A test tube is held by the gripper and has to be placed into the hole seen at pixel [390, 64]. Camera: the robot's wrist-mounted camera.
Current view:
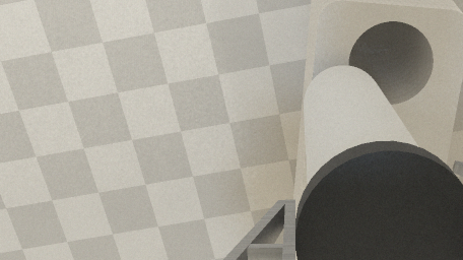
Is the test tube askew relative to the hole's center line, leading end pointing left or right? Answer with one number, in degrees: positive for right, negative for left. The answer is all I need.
-3
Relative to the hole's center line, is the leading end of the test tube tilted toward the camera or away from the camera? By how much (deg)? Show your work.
If it were straight, the test tube would be seen about 20° from end-on
It's seen about 10° from end-on
Its back end leans 20 - 10 = 10° toward the camera, so its leading end points away from the camera
Answer: Away, 10 degrees
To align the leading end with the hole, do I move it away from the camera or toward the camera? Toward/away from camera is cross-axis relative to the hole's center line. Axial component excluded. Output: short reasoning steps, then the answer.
Leading end at (342, 104), hole at (390, 64)
Gap along the axis ≈ 4.1 mm
Pushed straight in, it lands at (341, 100)
Its miss has a component of 21.5 px away from the camera
Scale that way ≈ 2.95 px/mm
Offset = 21.5 / 2.95 = 7.3 mm
Answer: Toward
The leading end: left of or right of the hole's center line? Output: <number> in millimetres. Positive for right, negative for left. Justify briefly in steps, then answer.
Leading end at (342, 104), hole at (390, 64)
Gap along the axis ≈ 4.1 mm
Pushed straight in, it lands at (341, 100)
Its miss has a component of 56.7 px left
Scale that way ≈ 3.1 px/mm
Offset = 56.7 / 3.1 = 18.3 mm
Answer: -18.3
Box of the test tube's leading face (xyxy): [307, 68, 377, 139]
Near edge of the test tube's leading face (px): (332, 70)
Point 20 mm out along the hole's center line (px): (398, 83)
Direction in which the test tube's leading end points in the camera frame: [-0.01, -0.32, 0.95]
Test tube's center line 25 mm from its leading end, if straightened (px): (347, 133)
